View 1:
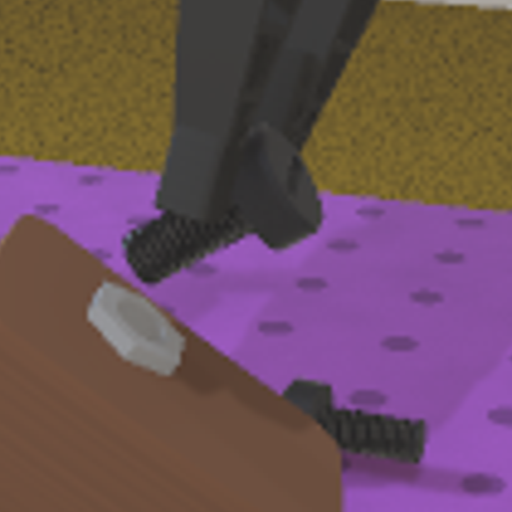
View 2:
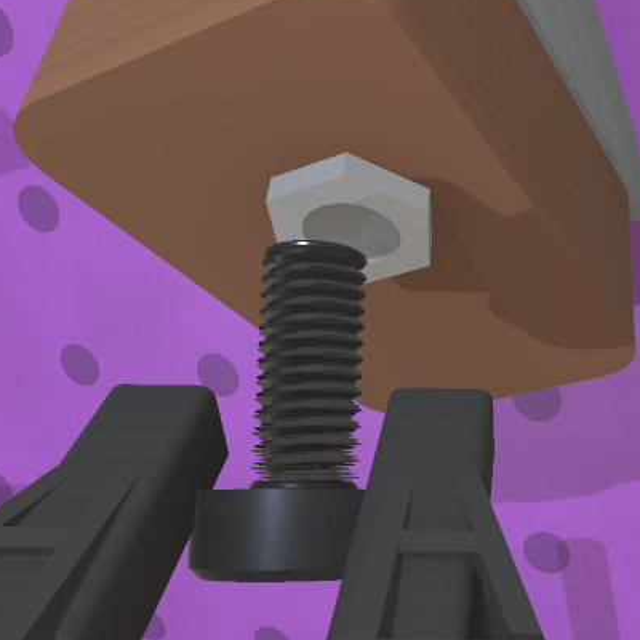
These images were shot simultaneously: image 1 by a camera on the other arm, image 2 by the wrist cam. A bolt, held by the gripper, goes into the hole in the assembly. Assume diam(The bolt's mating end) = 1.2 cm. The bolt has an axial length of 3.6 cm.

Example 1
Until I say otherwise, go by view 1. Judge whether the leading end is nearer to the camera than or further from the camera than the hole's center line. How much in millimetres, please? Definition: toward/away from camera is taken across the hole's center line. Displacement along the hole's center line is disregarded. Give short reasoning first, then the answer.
View 1: leading end at [139, 260], hole at [142, 321]
View 2: leading end at [316, 254], hole at [351, 234]
Let g be the gap along the axis, d the offset away from view 1's camera, and s the offset to the right in view 1
s ≈ -8.2 mm
In view 1 it looks 8.8 mm out along the axis: 0.93 g + 0.38 d + 0.01 s = 8.8
In view 2 it looks -3.6 mm across the axis (right is positive): 0.85 d + 0.53 s = -3.6
Solving: g = 9.2 mm, d = 0.9 mm
Answer: 0.9 mm further
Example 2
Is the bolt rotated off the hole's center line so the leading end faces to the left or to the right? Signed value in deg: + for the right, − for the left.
-20
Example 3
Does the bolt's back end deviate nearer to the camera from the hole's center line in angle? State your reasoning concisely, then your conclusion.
If it were straight, the bolt would be seen about 70° from end-on
It's seen about 66° from end-on
Its back end leans 70 - 66 = 4° nearer to the camera, so its leading end points further from the camera
Answer: Yes
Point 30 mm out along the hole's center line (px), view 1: [235, 210]
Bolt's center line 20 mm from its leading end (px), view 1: [222, 214]
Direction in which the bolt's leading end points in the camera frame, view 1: [-0.87, 0.46, 0.14]
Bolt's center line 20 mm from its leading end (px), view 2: [307, 425]
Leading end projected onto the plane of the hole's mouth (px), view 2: [327, 193]
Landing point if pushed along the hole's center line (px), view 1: [111, 293]
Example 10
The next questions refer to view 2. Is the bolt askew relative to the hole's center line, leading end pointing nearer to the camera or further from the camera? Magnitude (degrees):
19° nearer
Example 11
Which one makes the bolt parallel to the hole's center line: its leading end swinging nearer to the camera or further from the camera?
Further
